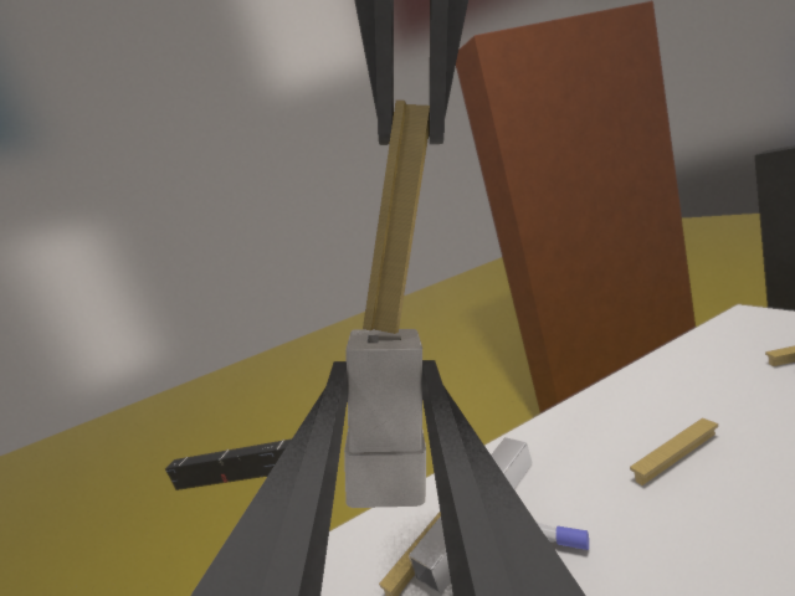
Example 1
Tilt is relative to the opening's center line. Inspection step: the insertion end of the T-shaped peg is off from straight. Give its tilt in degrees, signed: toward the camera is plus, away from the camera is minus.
5°

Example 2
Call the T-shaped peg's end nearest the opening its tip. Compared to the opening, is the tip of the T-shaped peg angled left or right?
Left.

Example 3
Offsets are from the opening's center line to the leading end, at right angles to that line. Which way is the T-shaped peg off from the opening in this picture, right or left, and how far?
Left, 1 mm

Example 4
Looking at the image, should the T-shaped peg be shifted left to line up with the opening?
No

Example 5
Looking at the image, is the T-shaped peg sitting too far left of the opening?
Yes
